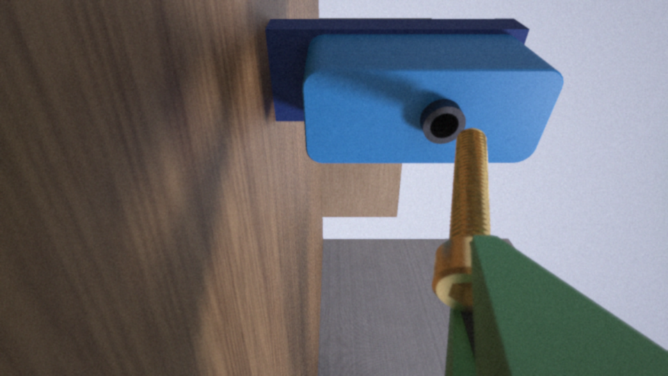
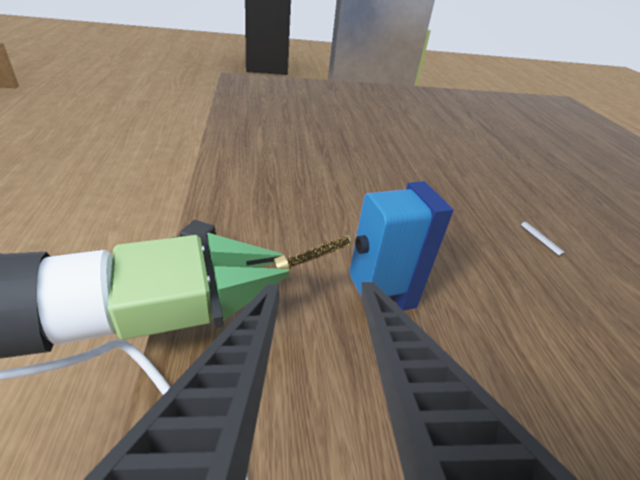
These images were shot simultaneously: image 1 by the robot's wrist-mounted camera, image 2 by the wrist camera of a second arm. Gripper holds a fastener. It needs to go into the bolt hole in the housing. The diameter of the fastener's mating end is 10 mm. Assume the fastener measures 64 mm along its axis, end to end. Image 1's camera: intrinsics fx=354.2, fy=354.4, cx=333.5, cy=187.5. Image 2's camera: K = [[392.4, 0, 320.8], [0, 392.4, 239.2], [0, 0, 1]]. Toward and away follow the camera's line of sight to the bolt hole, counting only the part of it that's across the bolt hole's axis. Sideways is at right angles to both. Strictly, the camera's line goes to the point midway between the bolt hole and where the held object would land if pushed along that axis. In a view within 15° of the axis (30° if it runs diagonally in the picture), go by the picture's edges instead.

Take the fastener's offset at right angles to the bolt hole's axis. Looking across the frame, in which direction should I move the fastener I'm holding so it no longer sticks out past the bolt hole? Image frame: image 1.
To the left.
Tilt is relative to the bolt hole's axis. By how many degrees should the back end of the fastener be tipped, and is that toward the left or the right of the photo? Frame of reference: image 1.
14°, toward the right.
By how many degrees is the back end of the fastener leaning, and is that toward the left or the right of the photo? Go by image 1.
14°, toward the left.
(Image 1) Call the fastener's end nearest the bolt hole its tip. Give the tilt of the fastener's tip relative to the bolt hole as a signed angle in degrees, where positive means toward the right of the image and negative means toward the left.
+14°
